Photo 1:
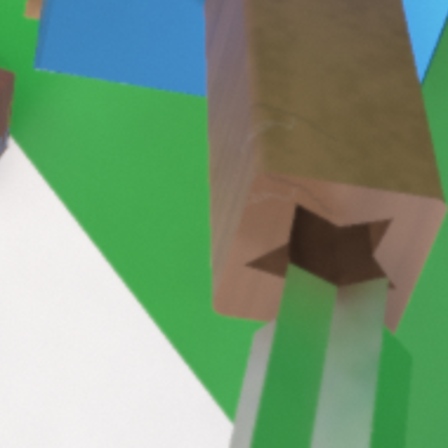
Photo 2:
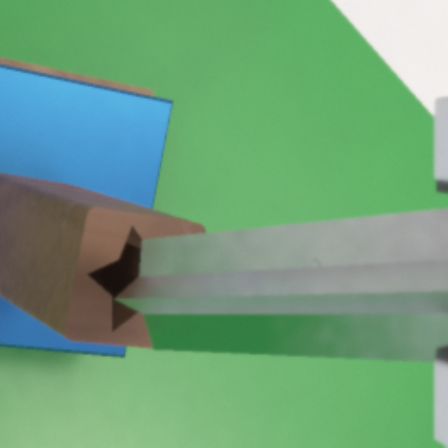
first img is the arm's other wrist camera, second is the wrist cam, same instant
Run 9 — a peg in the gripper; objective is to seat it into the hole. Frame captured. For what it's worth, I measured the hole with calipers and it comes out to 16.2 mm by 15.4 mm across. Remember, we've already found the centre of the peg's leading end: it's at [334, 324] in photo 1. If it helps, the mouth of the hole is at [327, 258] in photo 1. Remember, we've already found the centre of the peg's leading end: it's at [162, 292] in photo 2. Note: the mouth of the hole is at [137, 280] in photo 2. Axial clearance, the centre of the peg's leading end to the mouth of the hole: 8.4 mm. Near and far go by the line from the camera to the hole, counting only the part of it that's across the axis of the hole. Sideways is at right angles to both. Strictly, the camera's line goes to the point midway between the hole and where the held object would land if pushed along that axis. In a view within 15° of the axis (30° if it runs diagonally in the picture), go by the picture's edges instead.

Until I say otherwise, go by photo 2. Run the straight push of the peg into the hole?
No. Tilt the peg's rear end 14 degrees down in the image, pivoting on its leading end. Roll it 12 degrees clockwise, as seen from its rear end. Then guide it straight in.
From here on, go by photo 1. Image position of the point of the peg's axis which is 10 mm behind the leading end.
[322, 397]
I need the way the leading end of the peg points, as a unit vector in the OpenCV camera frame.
[0.20, -0.41, 0.89]
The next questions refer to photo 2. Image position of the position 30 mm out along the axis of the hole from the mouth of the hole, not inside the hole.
[240, 326]
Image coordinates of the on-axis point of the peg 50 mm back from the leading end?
[423, 284]
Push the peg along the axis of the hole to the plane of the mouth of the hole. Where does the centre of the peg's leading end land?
[136, 280]
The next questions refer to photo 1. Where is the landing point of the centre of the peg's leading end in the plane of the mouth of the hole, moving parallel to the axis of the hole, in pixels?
[327, 259]
